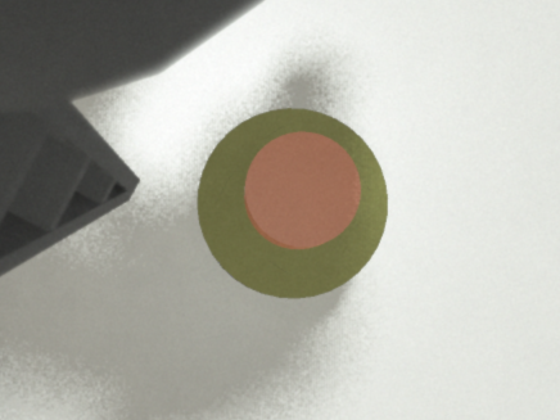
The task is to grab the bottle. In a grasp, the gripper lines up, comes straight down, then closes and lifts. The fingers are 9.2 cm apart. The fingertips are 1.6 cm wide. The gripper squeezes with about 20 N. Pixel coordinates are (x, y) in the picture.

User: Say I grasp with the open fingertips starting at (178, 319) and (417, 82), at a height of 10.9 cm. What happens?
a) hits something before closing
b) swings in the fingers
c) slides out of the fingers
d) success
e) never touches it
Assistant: d
